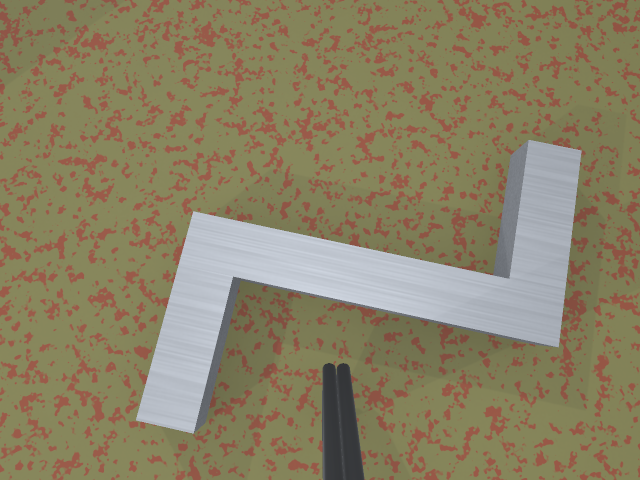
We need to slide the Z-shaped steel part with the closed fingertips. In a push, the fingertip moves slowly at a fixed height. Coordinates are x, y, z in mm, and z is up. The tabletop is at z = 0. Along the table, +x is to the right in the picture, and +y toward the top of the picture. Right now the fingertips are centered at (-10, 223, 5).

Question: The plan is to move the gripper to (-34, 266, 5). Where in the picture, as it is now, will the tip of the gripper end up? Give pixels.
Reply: (248, 231)

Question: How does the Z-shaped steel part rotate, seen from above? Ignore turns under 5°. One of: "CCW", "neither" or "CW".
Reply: CW
